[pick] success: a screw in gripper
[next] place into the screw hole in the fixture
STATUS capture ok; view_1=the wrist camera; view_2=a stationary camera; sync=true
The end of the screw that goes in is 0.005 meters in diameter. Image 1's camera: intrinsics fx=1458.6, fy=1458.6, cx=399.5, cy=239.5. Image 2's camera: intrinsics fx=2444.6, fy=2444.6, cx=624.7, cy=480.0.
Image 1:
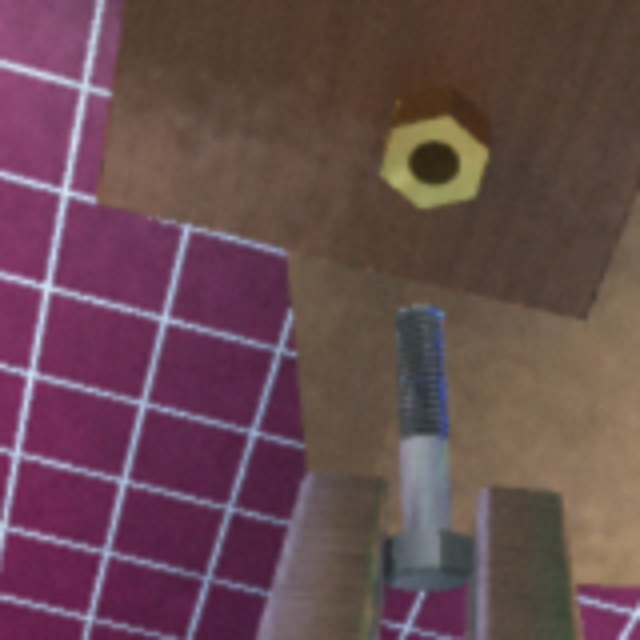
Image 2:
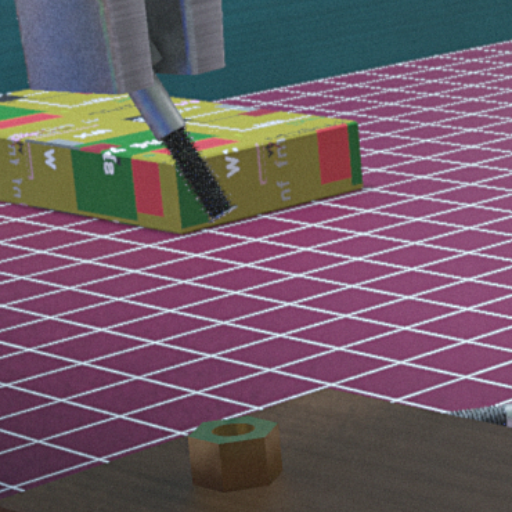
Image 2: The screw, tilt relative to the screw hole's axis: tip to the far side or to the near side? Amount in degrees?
13 deg to the near side
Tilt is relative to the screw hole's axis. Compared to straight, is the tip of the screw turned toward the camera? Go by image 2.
Yes
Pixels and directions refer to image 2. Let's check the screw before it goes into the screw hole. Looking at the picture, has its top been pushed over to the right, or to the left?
Left
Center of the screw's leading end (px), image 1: (419, 314)
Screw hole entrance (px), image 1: (434, 163)
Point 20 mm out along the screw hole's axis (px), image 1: (424, 259)
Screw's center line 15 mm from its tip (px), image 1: (424, 455)
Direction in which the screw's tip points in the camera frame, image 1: [-0.03, -0.90, 0.44]
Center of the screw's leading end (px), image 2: (223, 215)
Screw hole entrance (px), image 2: (233, 429)
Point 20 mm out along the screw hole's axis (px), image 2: (220, 299)
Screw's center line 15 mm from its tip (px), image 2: (167, 125)
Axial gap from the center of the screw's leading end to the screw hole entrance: 33 mm
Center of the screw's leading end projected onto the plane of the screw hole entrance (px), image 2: (244, 431)
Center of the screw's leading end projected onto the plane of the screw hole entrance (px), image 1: (436, 147)
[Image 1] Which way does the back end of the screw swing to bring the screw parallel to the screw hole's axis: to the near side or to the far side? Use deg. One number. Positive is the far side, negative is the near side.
-28
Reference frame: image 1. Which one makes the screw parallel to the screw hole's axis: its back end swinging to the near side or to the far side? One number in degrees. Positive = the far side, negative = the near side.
-28
